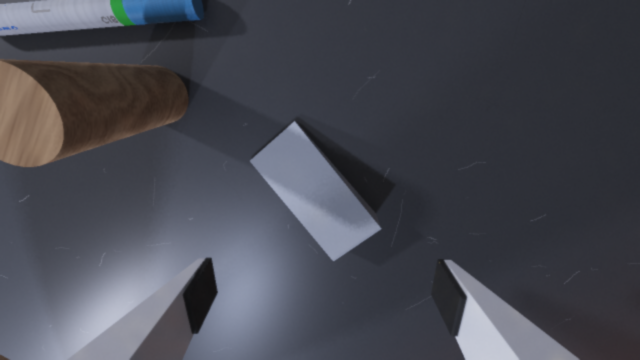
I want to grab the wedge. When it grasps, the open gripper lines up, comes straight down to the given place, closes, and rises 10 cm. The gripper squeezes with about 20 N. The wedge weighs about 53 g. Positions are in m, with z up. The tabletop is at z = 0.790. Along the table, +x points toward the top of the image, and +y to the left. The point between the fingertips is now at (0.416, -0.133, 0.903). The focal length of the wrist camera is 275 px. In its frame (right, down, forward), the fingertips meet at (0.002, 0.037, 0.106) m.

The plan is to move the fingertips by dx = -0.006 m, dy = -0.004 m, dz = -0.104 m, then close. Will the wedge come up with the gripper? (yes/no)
no

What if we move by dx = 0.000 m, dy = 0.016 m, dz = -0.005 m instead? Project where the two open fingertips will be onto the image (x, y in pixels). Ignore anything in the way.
(181, 265) and (388, 267)

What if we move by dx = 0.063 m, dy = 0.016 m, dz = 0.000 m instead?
(133, 107) and (410, 106)

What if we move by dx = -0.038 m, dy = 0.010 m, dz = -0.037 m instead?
(232, 283) and (381, 284)

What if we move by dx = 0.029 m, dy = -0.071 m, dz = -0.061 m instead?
(377, 158) and (531, 158)
